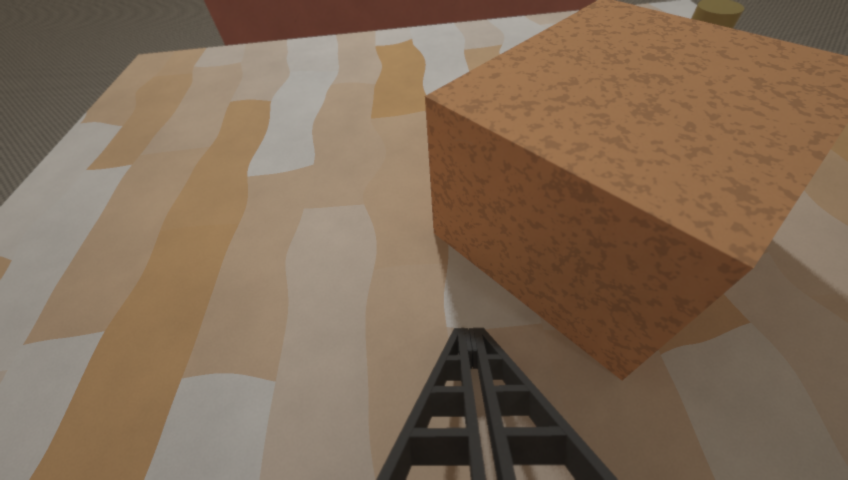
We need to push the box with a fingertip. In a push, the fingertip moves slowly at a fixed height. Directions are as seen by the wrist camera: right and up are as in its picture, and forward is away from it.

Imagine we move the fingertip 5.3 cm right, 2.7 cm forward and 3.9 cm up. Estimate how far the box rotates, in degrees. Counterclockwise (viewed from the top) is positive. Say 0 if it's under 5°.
0

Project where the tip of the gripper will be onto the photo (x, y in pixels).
[566, 244]
